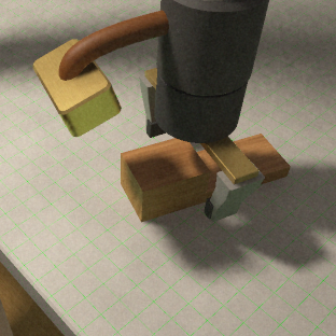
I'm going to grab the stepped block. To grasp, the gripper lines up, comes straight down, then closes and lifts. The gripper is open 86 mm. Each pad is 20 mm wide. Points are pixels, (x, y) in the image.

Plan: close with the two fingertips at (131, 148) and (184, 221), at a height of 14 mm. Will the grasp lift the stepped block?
Yes.
